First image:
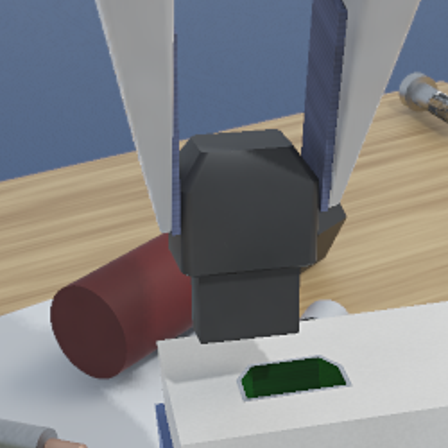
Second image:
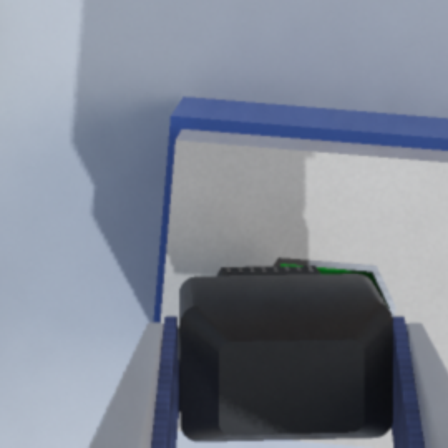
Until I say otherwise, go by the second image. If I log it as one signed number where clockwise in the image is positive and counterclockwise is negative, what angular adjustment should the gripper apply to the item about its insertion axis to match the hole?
5°
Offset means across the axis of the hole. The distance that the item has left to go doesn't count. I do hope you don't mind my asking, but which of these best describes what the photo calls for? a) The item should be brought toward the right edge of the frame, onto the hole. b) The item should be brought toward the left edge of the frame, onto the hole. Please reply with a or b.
a
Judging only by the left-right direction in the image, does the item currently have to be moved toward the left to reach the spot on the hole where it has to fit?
No
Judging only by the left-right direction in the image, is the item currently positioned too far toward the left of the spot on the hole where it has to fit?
Yes
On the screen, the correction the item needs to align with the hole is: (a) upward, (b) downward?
(b) downward
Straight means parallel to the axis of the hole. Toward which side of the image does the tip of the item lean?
Left
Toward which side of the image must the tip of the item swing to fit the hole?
Right
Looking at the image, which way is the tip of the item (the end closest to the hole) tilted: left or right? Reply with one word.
left
